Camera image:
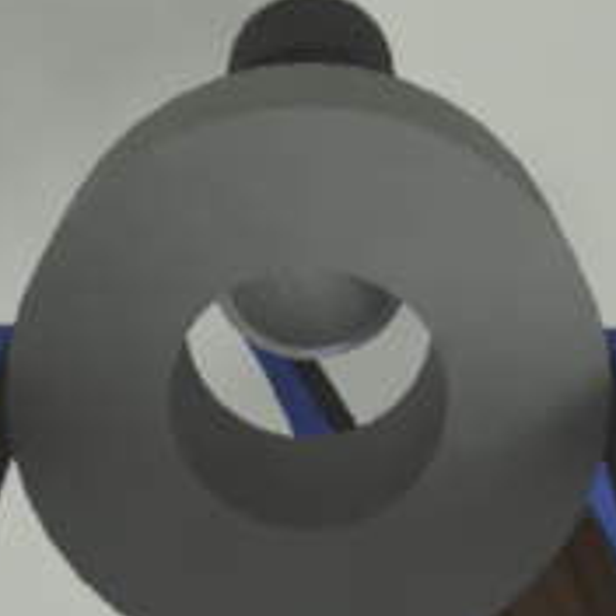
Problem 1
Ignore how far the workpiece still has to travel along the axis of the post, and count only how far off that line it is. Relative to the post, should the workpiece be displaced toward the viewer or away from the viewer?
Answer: Toward the viewer
